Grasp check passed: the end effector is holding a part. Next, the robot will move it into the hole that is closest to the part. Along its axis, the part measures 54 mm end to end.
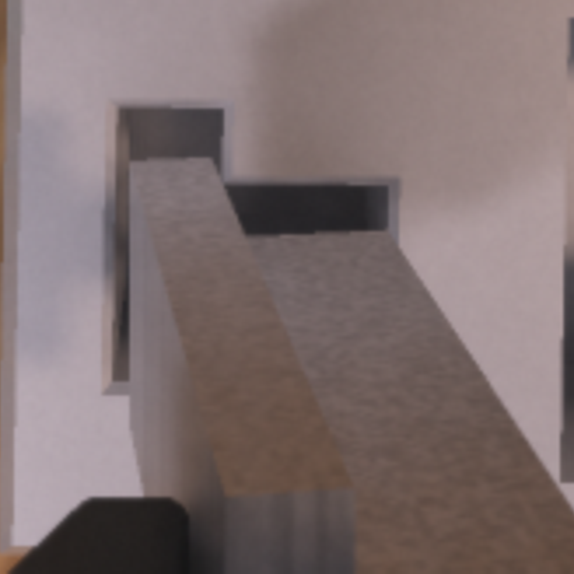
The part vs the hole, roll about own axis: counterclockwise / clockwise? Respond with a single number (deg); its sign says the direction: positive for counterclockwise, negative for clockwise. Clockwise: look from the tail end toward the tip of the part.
1
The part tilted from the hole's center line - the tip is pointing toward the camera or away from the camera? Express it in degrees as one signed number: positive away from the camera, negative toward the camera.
-1
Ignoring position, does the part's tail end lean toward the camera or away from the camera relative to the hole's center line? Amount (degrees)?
away, 1°
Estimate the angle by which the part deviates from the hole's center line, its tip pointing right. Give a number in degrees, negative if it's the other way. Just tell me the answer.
-7
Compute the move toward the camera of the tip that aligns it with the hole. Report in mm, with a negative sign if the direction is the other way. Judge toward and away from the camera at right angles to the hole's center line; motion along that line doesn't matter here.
-0.5
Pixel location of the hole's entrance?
(251, 248)
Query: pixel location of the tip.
(259, 285)
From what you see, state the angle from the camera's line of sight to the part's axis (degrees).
20°
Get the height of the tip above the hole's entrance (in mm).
10.3 mm
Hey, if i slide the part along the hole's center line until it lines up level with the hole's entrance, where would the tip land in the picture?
(257, 241)
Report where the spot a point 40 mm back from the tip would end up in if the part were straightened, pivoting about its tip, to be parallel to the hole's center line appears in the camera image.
(273, 537)
